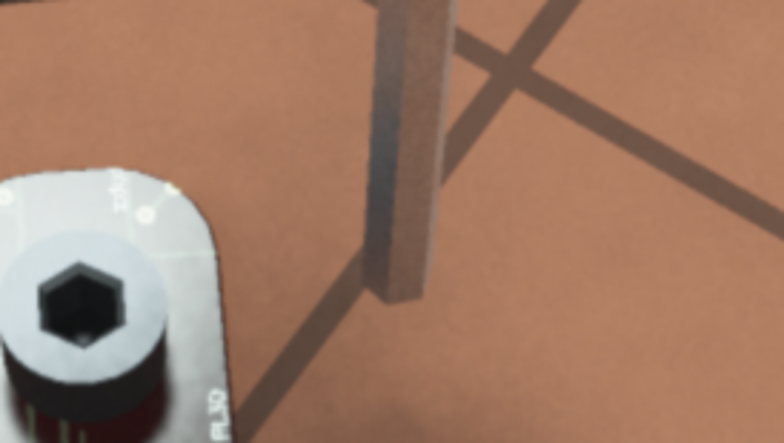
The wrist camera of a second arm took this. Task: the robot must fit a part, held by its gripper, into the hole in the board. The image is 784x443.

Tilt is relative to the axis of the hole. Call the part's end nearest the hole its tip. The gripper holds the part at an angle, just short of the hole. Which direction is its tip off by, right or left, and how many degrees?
Right, 2 degrees
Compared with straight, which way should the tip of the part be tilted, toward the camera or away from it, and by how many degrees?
Away from the camera, 8°
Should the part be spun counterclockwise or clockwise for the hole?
Counterclockwise
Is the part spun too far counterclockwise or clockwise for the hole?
Clockwise
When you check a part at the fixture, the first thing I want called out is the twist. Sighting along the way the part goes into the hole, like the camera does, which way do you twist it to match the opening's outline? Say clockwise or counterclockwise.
counterclockwise
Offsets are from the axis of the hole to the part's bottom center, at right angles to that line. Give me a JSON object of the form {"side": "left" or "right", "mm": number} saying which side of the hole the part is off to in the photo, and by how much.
{"side": "right", "mm": 27.7}
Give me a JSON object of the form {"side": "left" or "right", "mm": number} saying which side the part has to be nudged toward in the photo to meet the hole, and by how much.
{"side": "left", "mm": 27.7}
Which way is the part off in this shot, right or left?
It's off to the right.
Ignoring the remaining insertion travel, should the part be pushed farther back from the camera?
No.
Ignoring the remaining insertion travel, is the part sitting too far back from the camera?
Yes.
